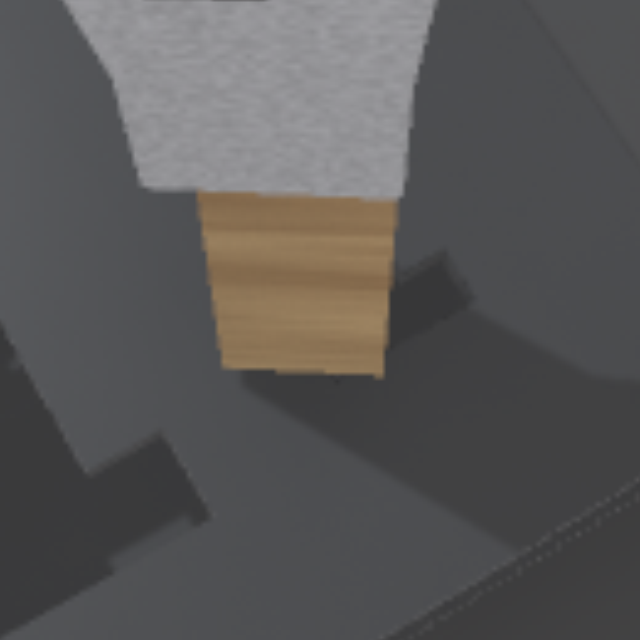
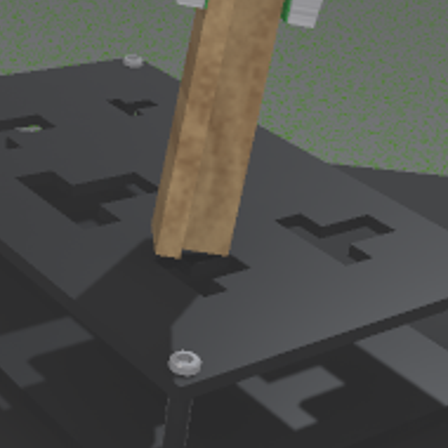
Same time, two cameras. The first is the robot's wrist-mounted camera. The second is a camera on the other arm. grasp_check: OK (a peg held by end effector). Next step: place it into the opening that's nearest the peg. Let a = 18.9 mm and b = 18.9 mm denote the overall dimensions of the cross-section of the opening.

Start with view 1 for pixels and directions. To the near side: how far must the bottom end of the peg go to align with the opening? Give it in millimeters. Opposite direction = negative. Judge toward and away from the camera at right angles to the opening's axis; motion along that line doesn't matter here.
-5.6
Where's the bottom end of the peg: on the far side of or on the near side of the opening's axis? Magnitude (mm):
5.6 mm to the near side
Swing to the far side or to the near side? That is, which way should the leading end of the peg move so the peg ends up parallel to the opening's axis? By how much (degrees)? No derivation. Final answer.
4° to the far side
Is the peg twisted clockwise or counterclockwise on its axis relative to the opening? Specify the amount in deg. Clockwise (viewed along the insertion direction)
35° clockwise
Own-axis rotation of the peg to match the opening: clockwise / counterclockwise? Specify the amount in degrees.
35° counterclockwise
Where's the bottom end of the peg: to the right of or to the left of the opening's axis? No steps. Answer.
left
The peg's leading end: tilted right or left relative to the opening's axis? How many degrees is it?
5° right
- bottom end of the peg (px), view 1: (307, 297)
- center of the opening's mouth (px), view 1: (363, 270)
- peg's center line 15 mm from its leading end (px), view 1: (306, 243)
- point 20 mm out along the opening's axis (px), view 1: (379, 210)
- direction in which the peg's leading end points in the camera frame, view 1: [0.02, 0.39, 0.92]
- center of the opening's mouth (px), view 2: (210, 269)
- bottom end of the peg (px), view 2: (190, 244)
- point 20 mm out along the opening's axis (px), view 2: (220, 191)
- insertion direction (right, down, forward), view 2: [-0.12, 0.96, 0.26]
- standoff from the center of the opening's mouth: 2.6 mm
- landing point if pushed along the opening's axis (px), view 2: (188, 254)
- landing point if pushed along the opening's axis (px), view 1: (306, 304)
